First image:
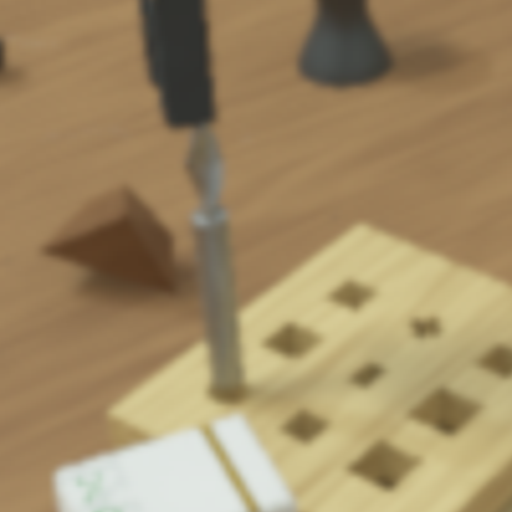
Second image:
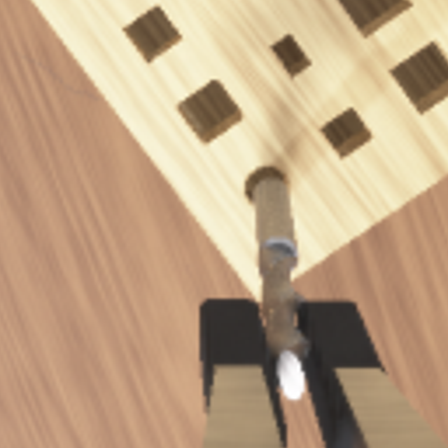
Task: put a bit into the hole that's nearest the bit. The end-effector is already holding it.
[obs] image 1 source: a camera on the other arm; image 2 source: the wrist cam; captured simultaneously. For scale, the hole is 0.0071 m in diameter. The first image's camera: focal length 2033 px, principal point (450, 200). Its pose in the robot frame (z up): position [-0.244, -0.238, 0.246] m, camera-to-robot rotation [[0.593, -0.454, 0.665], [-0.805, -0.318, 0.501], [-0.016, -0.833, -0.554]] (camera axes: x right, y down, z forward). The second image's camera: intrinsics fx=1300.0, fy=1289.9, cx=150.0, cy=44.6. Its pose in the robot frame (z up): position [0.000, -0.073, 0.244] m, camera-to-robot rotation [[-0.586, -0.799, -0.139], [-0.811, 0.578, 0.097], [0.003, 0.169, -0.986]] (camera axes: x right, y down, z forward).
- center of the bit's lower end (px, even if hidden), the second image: (271, 194)
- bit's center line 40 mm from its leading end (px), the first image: (203, 162)
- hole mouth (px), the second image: (266, 188)
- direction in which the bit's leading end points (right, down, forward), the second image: [0.06, -0.17, 0.98]
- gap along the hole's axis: 2.6 mm
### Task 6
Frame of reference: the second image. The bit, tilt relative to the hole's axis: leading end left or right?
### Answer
right
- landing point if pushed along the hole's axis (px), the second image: (269, 189)
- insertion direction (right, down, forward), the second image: [0.00, -0.17, 0.99]
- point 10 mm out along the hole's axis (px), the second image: (272, 205)
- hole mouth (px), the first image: (229, 390)
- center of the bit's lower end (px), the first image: (227, 379)
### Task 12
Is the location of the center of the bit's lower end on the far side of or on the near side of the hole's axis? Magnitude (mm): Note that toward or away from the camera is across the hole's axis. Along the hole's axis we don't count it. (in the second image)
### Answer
far side, 0.4 mm
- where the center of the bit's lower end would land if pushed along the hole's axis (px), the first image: (229, 392)
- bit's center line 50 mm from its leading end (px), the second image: (283, 307)
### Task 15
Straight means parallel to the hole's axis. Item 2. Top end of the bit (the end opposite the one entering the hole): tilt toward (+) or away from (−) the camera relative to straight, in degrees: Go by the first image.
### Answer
-4°
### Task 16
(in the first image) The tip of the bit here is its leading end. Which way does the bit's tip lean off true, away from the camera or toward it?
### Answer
Toward
